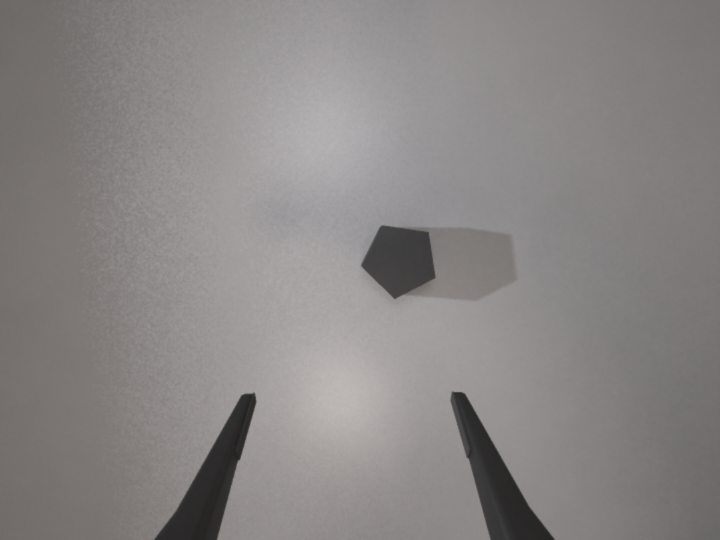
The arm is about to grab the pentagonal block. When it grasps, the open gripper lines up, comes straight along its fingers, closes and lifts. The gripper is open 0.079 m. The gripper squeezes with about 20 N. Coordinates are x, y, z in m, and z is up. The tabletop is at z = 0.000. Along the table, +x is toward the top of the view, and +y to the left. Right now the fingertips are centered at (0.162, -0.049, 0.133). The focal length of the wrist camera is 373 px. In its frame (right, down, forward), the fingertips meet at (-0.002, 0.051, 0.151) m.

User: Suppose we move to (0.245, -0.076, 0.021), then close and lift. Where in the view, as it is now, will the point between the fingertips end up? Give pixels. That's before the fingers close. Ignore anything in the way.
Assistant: (392, 210)

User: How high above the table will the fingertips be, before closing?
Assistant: 0.021 m

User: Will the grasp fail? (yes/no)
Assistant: yes

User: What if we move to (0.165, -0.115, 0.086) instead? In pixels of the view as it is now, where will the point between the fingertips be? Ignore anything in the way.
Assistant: (476, 353)

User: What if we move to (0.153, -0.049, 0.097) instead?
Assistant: (353, 382)
